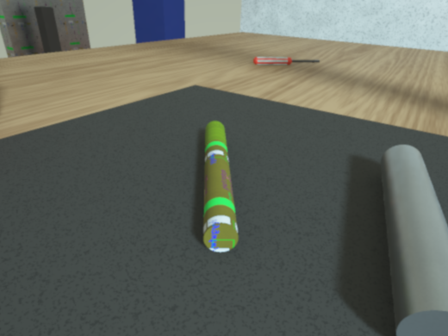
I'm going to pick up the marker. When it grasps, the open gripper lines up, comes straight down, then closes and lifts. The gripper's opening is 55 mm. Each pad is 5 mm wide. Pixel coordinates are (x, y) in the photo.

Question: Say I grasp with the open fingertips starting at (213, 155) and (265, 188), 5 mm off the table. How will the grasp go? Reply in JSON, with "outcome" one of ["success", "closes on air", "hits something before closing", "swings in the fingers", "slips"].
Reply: {"outcome": "hits something before closing"}
